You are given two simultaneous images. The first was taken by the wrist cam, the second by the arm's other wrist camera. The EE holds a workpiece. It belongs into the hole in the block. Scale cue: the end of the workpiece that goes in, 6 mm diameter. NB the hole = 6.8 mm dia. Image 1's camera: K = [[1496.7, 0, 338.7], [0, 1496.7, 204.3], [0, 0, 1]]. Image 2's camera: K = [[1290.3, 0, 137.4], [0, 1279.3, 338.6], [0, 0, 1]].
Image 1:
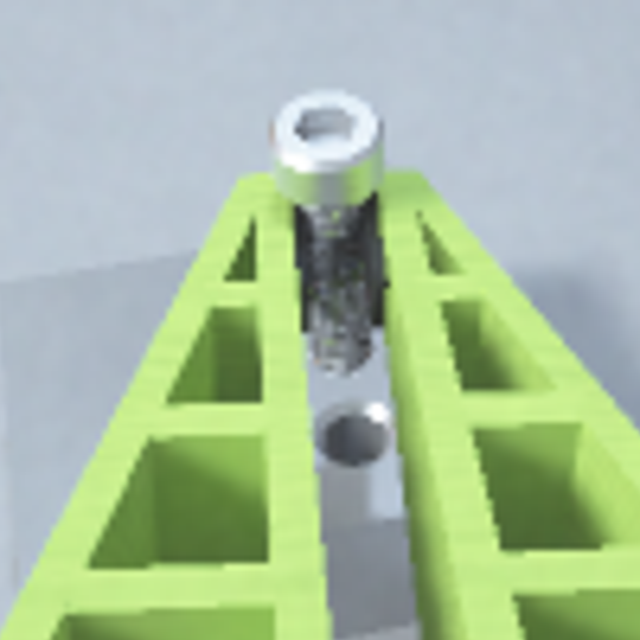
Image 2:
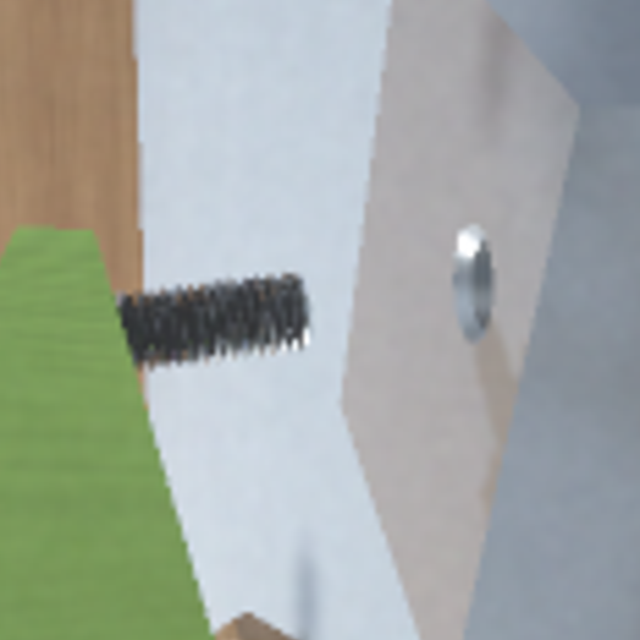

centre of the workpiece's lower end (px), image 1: x=342, y=352
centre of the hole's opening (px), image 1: x=355, y=432
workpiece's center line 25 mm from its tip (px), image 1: x=328, y=158
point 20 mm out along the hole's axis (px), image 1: x=355, y=285
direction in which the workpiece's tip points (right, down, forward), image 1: [0.05, 0.70, 0.71]
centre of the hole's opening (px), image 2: x=472, y=284
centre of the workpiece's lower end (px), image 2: x=301, y=310
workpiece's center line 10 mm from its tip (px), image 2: x=163, y=327
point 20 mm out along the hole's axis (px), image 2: x=195, y=291
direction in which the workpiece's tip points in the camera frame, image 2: [0.99, -0.12, 0.10]
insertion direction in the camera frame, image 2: [1.00, -0.03, 0.07]
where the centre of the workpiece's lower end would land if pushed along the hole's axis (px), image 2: x=472, y=305
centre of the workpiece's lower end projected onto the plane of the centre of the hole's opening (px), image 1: x=343, y=440
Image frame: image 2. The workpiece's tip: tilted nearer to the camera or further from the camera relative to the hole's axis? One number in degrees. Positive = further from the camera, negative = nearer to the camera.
2.3
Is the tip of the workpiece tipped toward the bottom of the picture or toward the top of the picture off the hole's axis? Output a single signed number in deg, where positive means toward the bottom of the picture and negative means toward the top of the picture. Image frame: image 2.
-5.4
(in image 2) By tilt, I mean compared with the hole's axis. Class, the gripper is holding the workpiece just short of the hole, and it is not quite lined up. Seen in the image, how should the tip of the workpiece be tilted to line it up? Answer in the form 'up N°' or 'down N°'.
down 5.4°
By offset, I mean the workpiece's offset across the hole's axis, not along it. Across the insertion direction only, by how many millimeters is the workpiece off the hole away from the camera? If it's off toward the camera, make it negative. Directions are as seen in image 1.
-1.0 mm
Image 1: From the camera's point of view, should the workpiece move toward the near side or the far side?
Toward the far side.
